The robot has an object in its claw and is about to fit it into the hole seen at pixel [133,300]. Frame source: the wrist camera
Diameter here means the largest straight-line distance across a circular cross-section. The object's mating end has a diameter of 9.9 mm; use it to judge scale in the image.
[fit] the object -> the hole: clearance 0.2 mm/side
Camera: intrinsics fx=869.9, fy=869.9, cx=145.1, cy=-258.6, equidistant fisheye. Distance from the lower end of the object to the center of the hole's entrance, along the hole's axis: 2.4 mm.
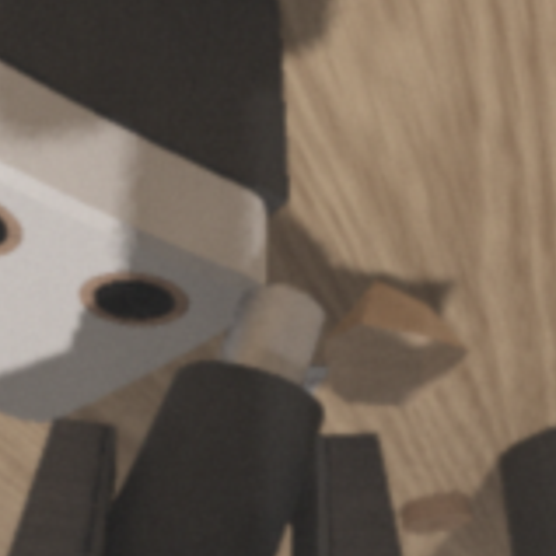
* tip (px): (285,299)
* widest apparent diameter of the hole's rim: 84 px
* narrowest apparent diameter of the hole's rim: 41 px
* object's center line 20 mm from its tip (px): (230,445)
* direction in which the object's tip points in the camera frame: [0.37, -0.36, 0.85]
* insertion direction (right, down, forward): [0.09, -0.37, 0.93]
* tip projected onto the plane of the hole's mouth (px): (285,283)

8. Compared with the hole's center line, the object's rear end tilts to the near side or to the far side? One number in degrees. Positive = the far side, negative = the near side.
1

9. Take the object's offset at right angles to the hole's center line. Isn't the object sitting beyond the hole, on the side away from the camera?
No

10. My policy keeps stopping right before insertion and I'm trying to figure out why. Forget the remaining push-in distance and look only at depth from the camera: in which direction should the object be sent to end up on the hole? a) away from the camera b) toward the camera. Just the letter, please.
a
